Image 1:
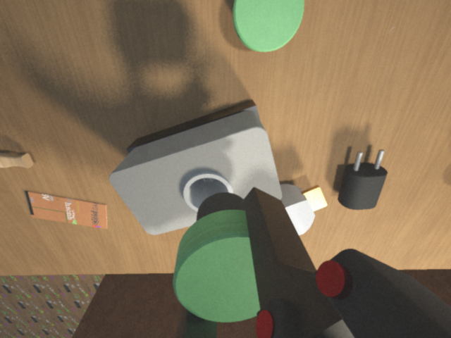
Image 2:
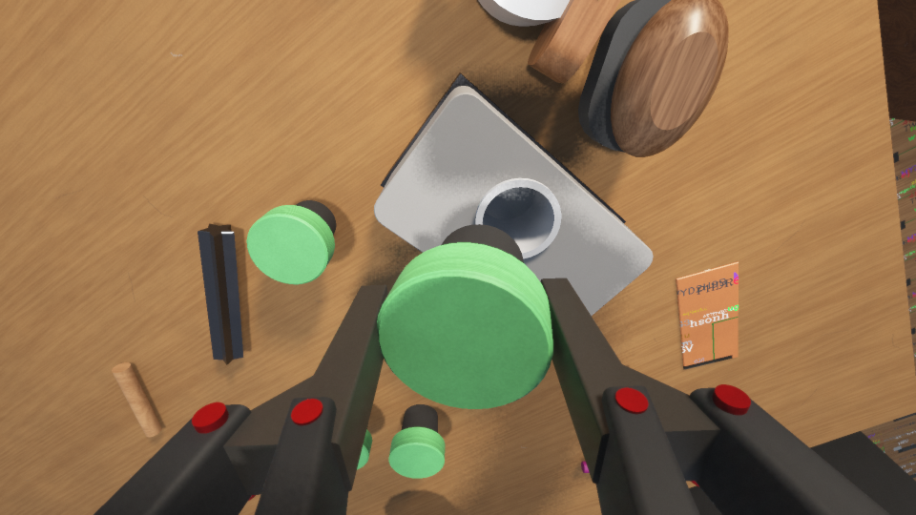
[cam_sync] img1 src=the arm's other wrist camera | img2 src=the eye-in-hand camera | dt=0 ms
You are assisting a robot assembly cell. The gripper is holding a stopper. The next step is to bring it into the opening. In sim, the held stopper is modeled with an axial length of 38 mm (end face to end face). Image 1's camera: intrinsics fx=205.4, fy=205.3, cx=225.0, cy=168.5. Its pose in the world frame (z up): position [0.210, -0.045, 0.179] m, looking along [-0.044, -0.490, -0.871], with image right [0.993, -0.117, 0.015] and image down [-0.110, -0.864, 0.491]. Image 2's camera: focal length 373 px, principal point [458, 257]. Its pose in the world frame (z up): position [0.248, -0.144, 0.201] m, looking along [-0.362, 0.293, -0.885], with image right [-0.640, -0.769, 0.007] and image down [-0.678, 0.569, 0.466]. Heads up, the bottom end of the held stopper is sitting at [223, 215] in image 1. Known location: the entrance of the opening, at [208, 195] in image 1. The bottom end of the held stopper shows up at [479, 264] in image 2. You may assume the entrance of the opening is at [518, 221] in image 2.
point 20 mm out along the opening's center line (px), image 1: [206, 215]
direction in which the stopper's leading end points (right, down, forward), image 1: [-0.10, -0.36, 0.93]
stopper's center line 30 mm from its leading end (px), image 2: [466, 325]
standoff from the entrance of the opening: 35.9 mm
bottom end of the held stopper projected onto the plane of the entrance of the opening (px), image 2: [474, 219]
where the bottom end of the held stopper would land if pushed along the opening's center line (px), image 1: [223, 177]
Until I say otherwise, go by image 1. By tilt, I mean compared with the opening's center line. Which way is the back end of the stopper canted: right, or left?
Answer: It's canted right.
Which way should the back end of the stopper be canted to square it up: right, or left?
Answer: It should be canted left.
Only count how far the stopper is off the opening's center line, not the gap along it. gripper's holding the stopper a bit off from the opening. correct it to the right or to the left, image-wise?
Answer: to the left
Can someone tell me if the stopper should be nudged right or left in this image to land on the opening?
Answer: It should be nudged left.
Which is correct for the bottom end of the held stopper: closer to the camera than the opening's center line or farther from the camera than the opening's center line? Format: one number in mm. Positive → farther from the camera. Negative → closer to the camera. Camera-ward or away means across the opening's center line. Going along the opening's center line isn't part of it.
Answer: -14.5
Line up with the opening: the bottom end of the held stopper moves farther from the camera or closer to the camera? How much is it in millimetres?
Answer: farther, 14.5 mm
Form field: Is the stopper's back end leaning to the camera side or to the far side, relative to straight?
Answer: The back end leans 9° to the camera side.
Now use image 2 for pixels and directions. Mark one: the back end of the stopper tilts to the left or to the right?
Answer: left
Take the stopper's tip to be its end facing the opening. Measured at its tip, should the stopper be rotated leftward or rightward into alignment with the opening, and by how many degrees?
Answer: Leftward, 9°
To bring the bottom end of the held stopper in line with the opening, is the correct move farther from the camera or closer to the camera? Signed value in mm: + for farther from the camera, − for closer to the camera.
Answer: 5.7
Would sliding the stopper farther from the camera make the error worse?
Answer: No
